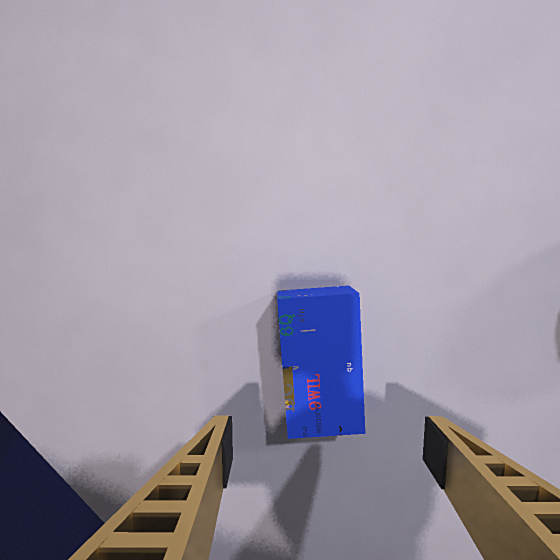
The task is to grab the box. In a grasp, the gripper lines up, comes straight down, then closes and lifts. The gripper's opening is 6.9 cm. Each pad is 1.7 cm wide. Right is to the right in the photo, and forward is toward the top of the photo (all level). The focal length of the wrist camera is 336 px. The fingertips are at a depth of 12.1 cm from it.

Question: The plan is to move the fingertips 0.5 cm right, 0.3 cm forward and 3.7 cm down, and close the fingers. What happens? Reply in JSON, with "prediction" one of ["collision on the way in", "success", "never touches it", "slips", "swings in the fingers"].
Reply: {"prediction": "never touches it"}

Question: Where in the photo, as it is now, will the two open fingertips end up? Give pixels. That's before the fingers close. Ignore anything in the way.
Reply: [254, 384] and [401, 385]

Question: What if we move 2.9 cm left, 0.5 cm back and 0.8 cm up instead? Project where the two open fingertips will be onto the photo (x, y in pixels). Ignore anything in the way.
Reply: [144, 464] and [347, 464]

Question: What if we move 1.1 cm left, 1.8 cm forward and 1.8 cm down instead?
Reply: [212, 368] and [381, 368]
